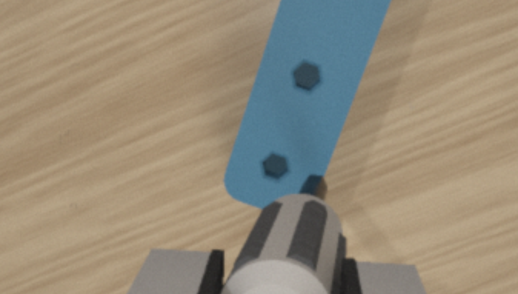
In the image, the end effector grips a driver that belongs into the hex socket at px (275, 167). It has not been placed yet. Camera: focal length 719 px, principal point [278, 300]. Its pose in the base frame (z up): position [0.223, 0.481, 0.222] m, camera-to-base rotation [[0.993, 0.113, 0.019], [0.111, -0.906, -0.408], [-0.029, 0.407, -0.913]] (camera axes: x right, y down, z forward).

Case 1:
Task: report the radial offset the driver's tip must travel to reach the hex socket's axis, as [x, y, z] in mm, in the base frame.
[-11.9, 2.7, 0.0]

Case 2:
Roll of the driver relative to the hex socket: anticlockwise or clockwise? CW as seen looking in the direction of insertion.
Anticlockwise

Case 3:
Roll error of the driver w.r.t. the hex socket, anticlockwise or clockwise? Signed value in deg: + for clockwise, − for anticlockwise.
-15.9

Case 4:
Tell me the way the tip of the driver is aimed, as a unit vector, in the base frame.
[0.09, -0.02, -1.00]

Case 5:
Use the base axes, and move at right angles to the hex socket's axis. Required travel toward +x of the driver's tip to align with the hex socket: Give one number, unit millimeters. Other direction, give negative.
-11.9

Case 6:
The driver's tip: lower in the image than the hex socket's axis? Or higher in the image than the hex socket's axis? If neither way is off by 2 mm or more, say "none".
Lower

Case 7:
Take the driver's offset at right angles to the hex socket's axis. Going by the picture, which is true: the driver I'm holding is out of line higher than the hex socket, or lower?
lower

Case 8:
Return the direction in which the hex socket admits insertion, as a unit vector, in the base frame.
[0.00, 0.00, -1.00]

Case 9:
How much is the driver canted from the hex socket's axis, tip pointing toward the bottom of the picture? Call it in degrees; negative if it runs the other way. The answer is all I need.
1.5

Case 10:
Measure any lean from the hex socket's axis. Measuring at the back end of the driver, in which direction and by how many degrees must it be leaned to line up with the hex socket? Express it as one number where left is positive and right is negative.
-5.2°
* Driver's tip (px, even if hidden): [315, 185]
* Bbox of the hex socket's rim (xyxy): [262, 154, 287, 179]
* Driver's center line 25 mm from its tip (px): [307, 208]
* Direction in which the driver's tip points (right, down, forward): [0.12, -0.38, 0.92]

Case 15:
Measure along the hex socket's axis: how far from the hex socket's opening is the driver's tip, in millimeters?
Hard to tell when looking along the axis: about 0 to 14 mm. A side view would help.
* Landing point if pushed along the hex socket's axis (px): [314, 181]
